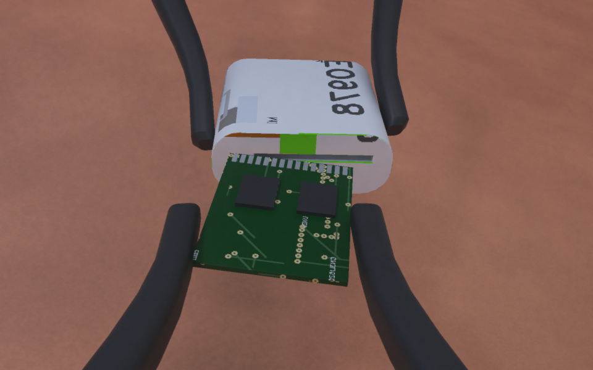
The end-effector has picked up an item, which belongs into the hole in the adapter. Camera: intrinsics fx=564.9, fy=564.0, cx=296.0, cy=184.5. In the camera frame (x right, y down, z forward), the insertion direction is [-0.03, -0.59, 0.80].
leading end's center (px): (291, 162)
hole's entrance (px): (313, 158)
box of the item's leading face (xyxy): [230, 152, 353, 172]
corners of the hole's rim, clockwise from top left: (253, 154), (373, 156), (372, 162), (253, 160)
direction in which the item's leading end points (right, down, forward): [0.10, -0.59, 0.80]
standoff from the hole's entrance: 6.7 mm
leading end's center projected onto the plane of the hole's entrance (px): (290, 148)
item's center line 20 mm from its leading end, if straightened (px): (293, 211)

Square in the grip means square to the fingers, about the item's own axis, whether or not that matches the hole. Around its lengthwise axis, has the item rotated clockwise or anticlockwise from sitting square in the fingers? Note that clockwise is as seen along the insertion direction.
clockwise

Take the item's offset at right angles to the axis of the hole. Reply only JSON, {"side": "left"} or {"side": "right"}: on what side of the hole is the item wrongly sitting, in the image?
{"side": "left"}

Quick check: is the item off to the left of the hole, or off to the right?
It's off to the left.

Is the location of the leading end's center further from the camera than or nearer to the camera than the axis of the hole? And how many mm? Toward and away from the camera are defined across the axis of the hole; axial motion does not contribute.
3.8 mm nearer

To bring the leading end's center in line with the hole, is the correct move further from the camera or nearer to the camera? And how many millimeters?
3.8 mm further

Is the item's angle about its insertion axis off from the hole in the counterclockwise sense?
No.

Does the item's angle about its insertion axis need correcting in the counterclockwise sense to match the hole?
Yes.

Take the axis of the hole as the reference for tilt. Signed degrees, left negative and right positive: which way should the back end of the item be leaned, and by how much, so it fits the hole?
+8°
